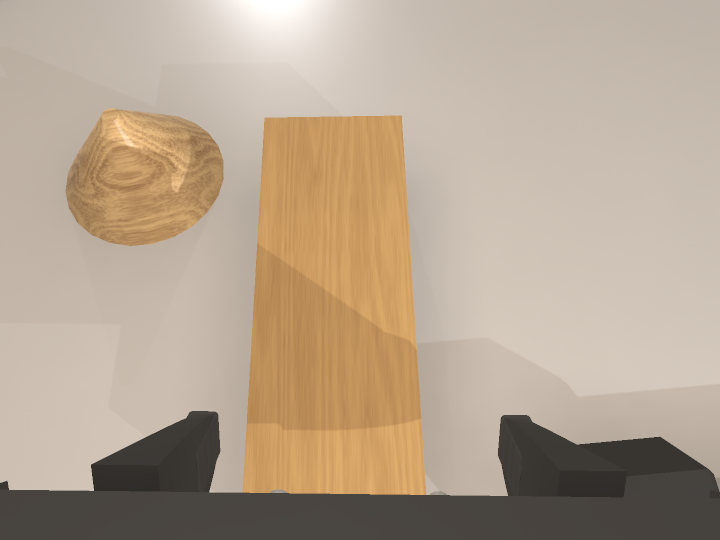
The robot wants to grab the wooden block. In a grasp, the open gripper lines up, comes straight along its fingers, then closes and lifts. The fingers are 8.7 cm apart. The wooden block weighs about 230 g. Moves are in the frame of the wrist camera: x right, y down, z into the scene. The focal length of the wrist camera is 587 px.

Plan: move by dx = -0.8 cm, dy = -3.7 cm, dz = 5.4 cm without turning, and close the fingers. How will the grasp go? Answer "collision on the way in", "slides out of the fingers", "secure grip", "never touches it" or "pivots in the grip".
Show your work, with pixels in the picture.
Open fingertips: (230, 304) and (446, 306)
Their height above the table: 2.4 cm
Way in: clear.
The fingers overlap it by 2.5 cm from their tips.
Width at the pads: 6.0 cm
Once gripped, the pads press on it head-on.
Weight: about 230 g
Center of mass: (335, 306)
The pads can hold that.
Answer: secure grip

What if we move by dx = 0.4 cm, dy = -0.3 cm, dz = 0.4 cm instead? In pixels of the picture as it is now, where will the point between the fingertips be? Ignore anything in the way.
(372, 422)

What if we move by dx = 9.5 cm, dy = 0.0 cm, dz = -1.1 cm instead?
(682, 444)
